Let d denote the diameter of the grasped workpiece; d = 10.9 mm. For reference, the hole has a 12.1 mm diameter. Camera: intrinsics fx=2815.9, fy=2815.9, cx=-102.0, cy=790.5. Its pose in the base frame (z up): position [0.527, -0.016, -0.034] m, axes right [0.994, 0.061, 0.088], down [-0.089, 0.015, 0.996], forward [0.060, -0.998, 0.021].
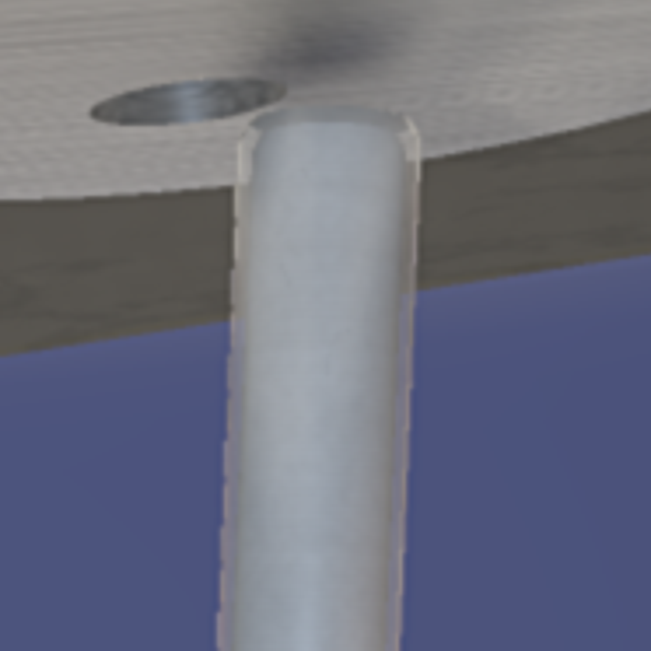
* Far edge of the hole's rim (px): [191, 122]
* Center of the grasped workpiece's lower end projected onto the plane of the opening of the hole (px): [327, 88]

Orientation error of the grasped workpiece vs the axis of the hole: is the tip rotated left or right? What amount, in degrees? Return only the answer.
7° right

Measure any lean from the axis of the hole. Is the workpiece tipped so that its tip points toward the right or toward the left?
Its tip points toward the right.
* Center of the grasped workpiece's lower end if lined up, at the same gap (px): [190, 137]

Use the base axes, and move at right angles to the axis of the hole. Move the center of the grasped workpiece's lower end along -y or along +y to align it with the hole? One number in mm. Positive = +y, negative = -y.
-1

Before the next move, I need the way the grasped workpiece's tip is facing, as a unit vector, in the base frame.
[0.13, 0.01, -0.99]

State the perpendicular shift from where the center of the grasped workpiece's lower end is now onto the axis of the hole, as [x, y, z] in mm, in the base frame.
[-8.4, -1.0, 0.0]
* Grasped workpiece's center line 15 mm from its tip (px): [319, 372]
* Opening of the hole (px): [187, 102]
